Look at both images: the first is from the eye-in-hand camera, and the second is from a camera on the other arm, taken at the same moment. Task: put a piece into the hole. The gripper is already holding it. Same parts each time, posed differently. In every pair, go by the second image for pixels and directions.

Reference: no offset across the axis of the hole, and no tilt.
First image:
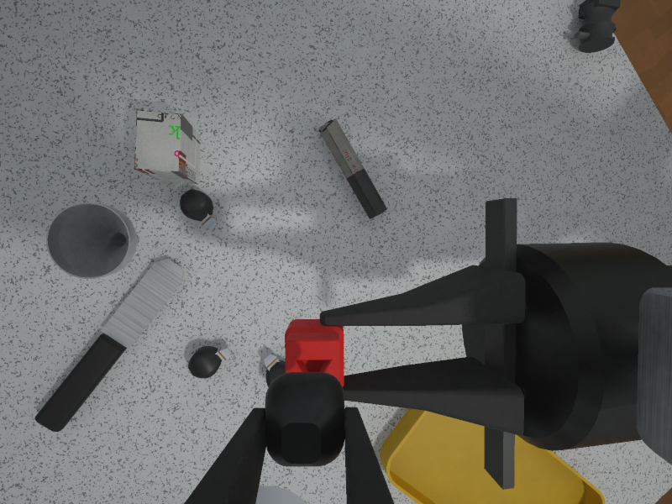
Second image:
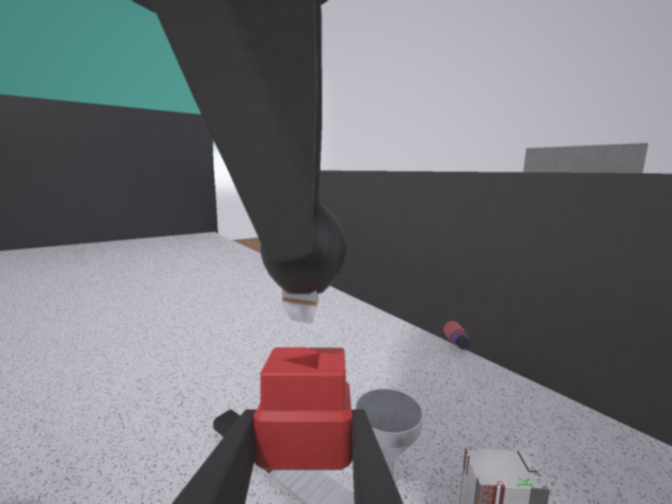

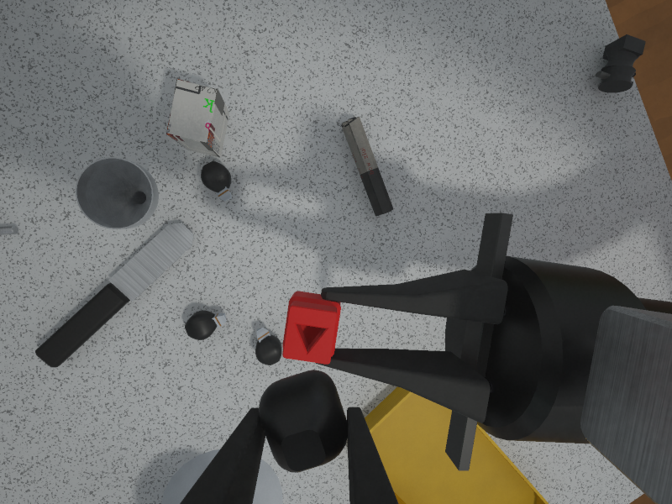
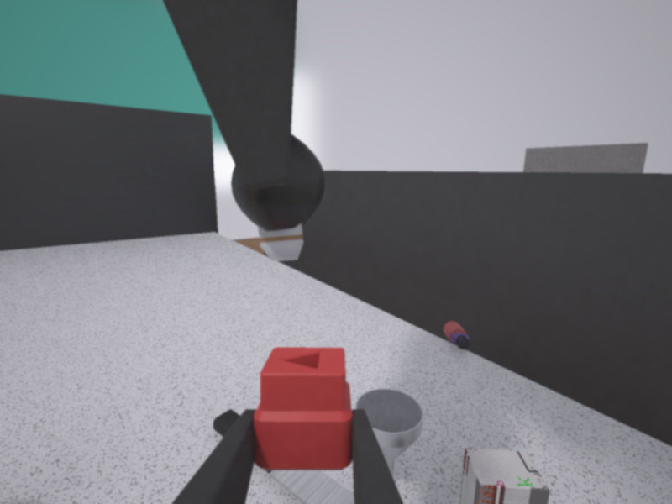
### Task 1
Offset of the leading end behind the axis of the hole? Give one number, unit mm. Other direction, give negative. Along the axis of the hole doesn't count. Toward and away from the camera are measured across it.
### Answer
-1

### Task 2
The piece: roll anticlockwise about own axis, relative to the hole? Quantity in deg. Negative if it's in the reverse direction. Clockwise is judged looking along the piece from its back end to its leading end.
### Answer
25

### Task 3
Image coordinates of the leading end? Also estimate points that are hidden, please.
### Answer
(286, 259)

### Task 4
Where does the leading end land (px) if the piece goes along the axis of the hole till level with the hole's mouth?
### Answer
(287, 360)

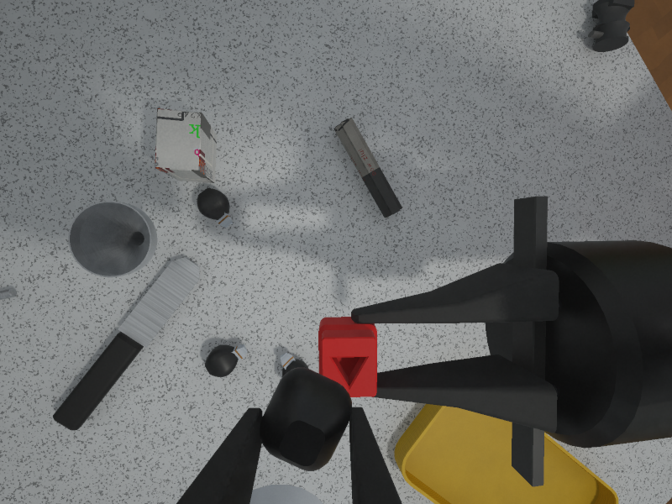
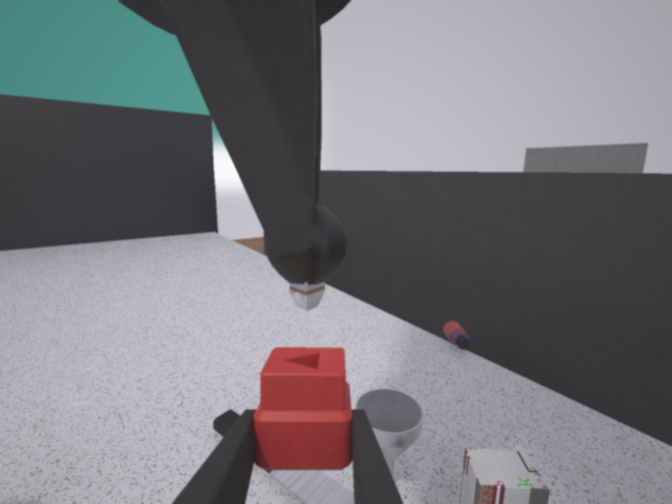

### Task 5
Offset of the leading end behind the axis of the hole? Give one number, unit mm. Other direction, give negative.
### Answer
12

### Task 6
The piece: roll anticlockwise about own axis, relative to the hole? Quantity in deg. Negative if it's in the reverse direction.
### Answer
-26

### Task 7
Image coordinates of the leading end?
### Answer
(307, 308)

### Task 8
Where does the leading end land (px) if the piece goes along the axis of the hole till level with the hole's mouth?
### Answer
(307, 343)

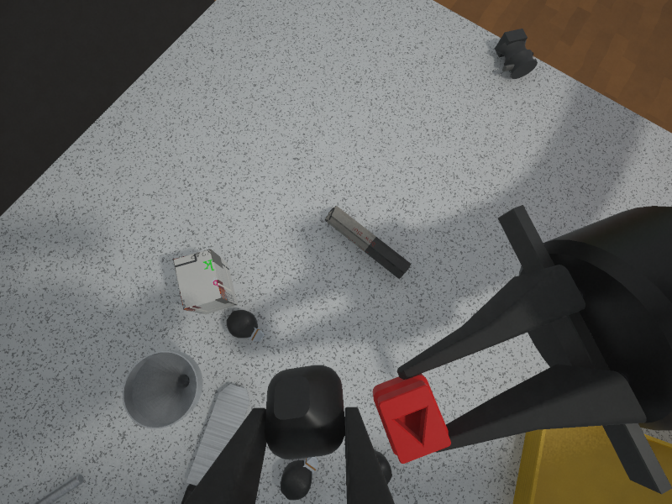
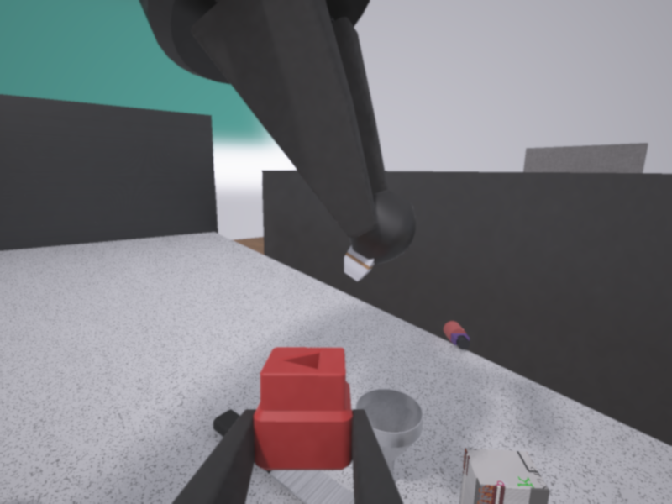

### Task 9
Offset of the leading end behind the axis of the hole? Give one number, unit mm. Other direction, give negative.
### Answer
26

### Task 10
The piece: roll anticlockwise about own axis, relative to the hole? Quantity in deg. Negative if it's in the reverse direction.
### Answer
-13

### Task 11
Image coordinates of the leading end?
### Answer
(353, 277)

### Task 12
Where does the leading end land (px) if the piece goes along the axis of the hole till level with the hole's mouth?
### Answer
(353, 329)

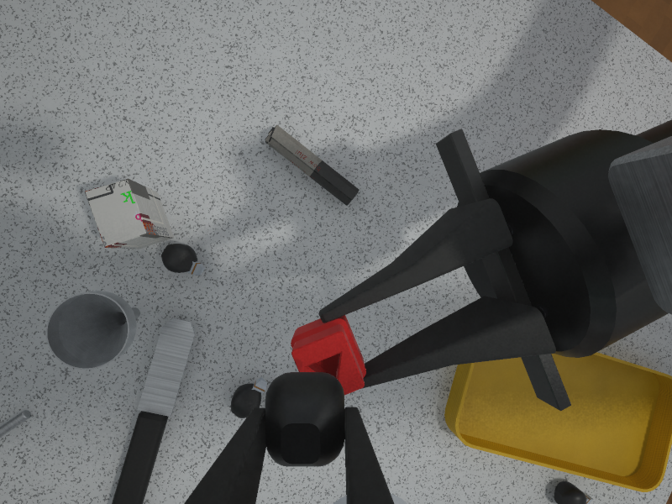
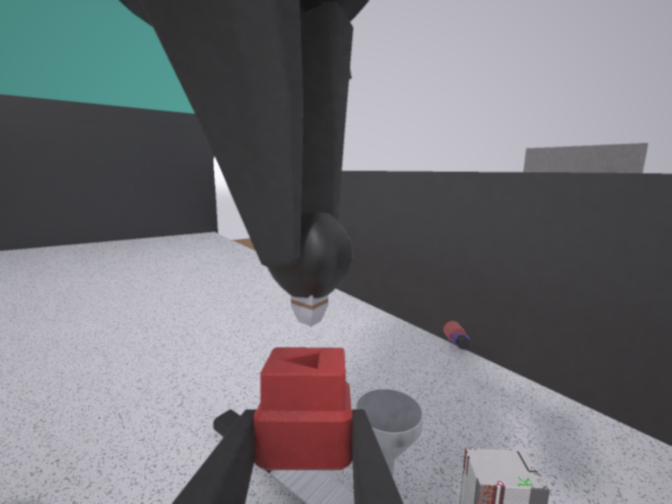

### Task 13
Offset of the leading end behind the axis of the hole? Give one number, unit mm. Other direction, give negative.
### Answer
5

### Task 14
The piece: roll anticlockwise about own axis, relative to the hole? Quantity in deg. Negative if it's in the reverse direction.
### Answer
-22

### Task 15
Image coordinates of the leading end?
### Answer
(310, 323)

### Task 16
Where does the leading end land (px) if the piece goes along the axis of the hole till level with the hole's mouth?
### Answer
(310, 352)
